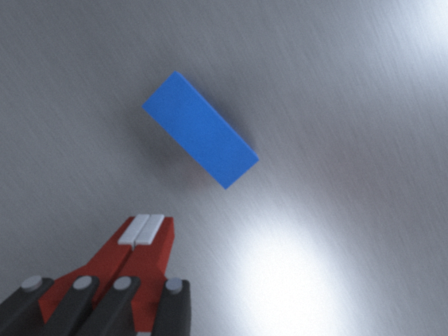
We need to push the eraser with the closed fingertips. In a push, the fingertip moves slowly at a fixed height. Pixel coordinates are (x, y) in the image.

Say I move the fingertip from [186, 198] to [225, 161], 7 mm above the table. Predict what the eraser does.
It slides, and turns counterclockwise by about 30° (seen from above).
